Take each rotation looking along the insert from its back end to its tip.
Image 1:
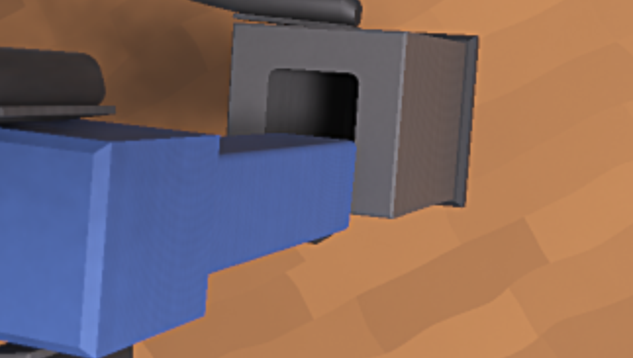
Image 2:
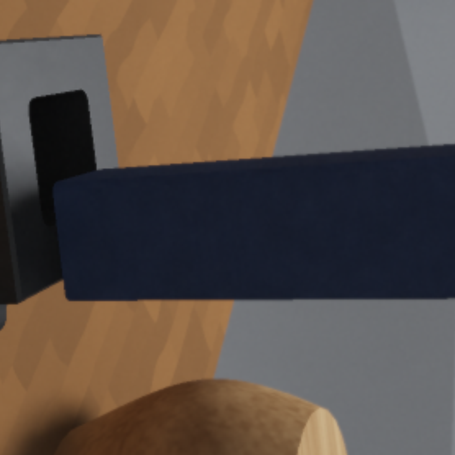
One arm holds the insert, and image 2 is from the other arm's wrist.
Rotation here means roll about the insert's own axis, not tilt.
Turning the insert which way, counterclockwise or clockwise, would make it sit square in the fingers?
Counterclockwise
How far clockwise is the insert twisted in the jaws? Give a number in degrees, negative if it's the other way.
12
